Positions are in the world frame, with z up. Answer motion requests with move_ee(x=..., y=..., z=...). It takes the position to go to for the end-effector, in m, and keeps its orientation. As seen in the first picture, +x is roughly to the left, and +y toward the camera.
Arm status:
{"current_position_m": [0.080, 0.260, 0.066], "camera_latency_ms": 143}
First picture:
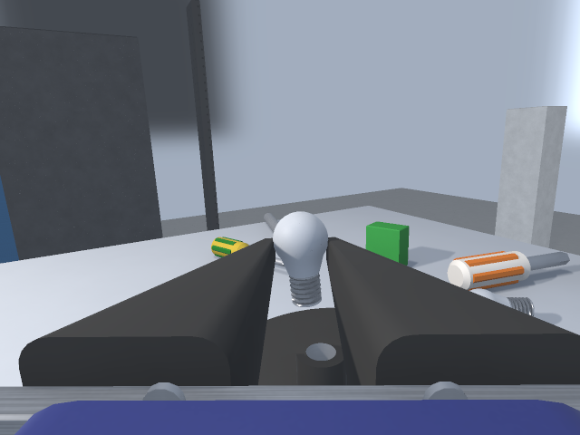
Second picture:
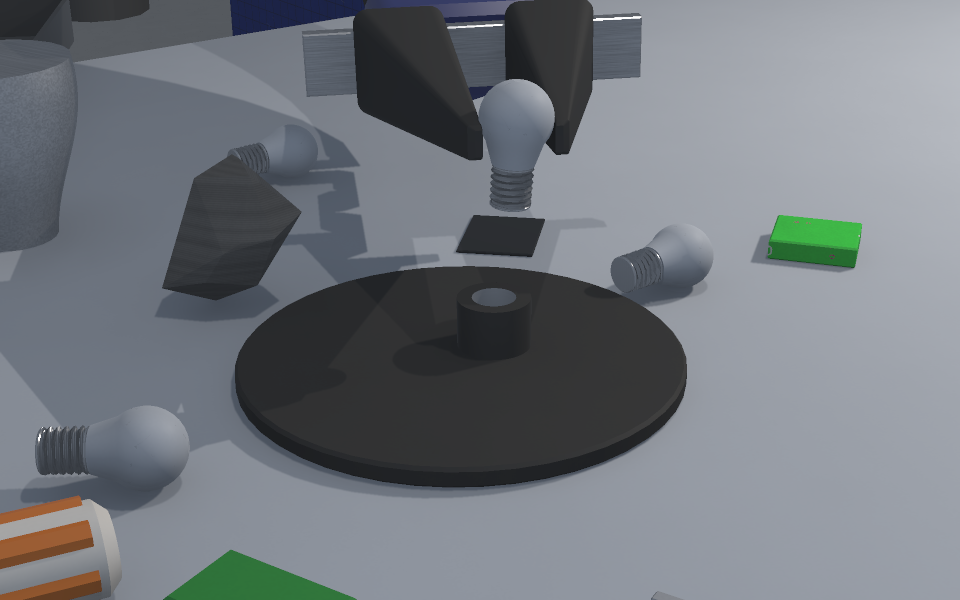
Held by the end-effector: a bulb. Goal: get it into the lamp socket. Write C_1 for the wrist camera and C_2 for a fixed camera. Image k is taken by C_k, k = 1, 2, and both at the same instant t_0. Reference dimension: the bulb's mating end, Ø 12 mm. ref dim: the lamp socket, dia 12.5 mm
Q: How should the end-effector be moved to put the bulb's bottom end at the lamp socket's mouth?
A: move_ee(x=0.076, y=0.255, z=0.041)
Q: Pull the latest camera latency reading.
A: 143 ms
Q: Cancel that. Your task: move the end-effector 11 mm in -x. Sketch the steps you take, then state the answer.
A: Now at [0.080, 0.260, 0.066]
Move by [-0.011, 0.000, 0.000]
x: 0.080 - 0.011 = 0.069
y: 0.260 + 0.000 = 0.260
z: 0.066 + 0.000 = 0.066
Final answer: move_ee(x=0.069, y=0.260, z=0.066)
